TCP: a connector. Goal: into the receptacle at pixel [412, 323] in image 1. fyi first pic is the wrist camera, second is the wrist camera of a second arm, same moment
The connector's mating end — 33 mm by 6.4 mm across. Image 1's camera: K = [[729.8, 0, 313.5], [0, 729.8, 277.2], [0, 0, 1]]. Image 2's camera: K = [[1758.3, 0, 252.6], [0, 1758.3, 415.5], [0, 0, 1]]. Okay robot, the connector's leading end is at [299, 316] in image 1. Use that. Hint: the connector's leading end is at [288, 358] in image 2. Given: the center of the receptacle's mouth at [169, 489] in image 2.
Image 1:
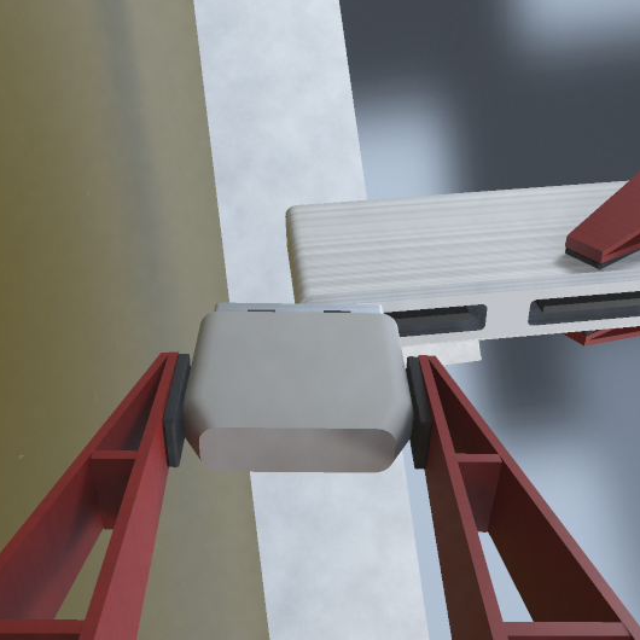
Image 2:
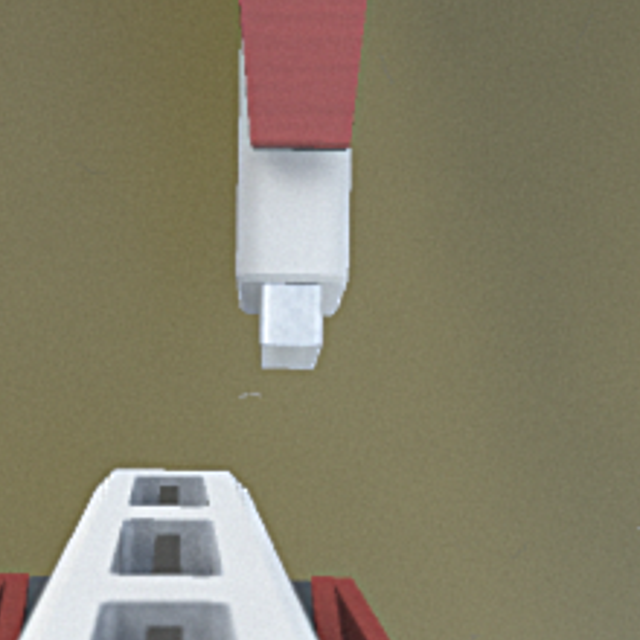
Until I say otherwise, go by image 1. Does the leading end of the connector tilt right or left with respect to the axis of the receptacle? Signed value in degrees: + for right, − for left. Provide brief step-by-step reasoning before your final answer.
Leading end at [299, 316]
30 mm back along its center line: [297, 419]
If it were straight, that would be at [314, 419]
The difference has a component of 15.8 px left
At about 6.12 px/mm, that's 15.8 / 6.12 = 2.6 mm
Its back end leans asin(2.6 / 30) = 5° that way, so its leading end points right
Final answer: 5
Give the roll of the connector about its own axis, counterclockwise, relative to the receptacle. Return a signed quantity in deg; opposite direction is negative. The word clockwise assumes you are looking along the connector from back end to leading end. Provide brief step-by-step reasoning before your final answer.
Across its leading end, its midline runs from [215, 315] to [382, 317]
Matched to the receptacle, that would run from [216, 319] to [382, 313]
So it's rolled about 3° clockwise
Final answer: -3
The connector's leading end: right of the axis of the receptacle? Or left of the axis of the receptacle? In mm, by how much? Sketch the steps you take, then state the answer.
Leading end at [299, 316], receptacle at [412, 323]
Gap along the axis ≈ 12.4 mm
Pushed straight in, it lands at [294, 283]
Its miss has a component of 103.8 px left
Scale that way ≈ 4.59 px/mm
Offset = 103.8 / 4.59 = 22.6 mm
Final answer: left, 22.6 mm
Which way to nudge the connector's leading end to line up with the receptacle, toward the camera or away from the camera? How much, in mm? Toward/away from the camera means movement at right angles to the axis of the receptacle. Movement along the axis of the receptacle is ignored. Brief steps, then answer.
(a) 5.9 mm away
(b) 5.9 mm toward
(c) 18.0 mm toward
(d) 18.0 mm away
Image 1: leading end at [299, 316], receptacle at [412, 323]
Image 2: leading end at [288, 358], receptacle at [169, 489]
Let g be the gap along the axis, d the offset away from image 1's camera, and s the offset to the right in image 1
s ≈ -22.6 mm
In image 1 it looks -8.9 mm out along the axis: 0.6 g + 0.79 d + 0.09 s = -8.9
In image 2 it looks 14.6 mm out along the axis: 1.0 g - 0.02 d - 0.09 s = 14.6
Solving: g = 12.2 mm, d = -18.0 mm
Final answer: d
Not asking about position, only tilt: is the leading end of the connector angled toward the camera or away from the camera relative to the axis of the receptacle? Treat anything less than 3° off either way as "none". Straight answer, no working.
none
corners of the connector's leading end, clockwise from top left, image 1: [214, 301], [383, 304], [381, 330], [216, 328]
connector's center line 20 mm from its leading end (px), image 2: [292, 177]
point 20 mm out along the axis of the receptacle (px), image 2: [172, 279]
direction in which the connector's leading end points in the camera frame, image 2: [-0.02, 1.00, -0.04]
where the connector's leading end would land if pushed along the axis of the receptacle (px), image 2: [286, 470]
